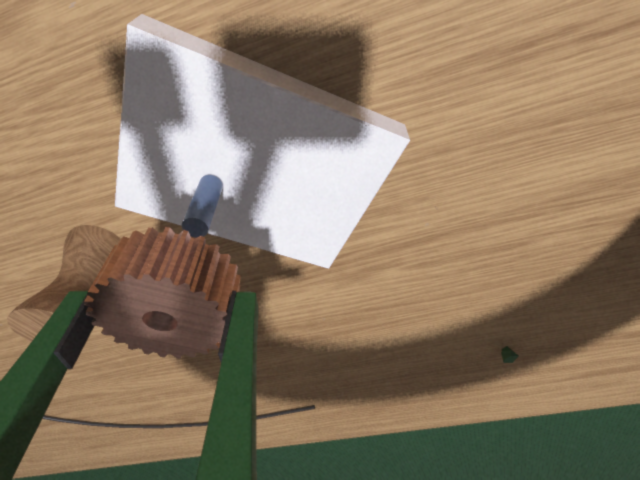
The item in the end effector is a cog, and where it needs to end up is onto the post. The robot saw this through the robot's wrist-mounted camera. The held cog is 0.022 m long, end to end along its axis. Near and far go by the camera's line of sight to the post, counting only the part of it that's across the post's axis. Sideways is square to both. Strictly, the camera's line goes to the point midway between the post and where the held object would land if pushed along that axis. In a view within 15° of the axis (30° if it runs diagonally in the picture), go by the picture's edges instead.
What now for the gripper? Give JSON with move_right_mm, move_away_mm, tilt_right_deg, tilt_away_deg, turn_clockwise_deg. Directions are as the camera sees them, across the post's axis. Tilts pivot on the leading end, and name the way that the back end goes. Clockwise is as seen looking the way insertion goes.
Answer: {"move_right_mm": 0.0, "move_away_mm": -0.1, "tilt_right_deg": 0, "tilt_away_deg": 0, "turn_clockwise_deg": 0}
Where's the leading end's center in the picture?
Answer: (177, 274)
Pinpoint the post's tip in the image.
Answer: (193, 230)
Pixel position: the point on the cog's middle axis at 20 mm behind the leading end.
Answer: (161, 317)
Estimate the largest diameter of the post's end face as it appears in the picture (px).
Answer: 18 px
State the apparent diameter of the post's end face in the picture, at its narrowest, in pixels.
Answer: 12 px
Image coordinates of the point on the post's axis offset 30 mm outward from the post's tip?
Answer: (174, 283)
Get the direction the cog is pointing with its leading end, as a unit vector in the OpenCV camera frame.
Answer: [0.01, -0.68, 0.73]
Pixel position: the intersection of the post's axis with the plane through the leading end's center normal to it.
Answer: (177, 274)
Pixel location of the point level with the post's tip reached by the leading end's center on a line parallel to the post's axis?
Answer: (193, 231)
